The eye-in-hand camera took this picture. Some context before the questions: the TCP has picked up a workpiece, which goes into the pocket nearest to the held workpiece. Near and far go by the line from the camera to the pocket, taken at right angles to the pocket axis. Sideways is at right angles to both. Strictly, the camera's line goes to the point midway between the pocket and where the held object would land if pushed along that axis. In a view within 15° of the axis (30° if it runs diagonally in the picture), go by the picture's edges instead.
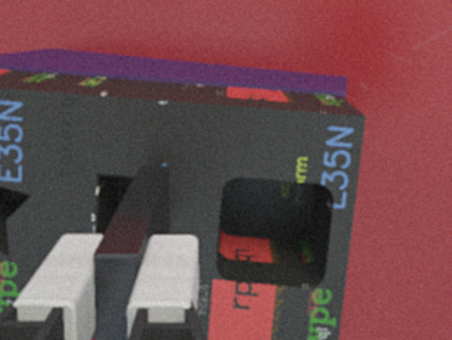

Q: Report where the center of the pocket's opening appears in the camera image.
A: [123, 220]

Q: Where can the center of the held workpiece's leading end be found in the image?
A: [155, 196]

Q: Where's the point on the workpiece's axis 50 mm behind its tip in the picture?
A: [124, 283]

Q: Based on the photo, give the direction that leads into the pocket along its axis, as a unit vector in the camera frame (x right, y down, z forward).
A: [0.04, -0.17, 0.98]

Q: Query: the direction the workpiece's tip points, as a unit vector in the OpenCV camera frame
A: [0.02, -0.15, 0.99]

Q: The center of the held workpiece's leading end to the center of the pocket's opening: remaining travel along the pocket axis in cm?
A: 0.3 cm

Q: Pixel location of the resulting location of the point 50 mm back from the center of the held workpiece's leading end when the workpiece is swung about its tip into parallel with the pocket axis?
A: [119, 288]

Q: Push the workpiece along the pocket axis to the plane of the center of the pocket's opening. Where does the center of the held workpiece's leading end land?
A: [157, 192]

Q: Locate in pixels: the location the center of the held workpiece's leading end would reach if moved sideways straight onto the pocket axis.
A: [121, 225]

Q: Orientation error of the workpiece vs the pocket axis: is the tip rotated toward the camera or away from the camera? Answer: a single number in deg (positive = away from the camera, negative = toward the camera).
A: 1

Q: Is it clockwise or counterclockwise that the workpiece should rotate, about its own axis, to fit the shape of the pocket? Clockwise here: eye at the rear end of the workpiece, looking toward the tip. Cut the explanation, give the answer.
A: Clockwise

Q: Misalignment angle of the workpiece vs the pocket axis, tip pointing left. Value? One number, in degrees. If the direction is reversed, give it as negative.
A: 0

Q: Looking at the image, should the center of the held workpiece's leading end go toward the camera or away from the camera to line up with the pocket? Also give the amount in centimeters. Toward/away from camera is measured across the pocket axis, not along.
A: Away, 1.1 cm

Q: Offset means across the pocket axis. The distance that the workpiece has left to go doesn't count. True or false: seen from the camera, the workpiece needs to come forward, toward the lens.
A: False
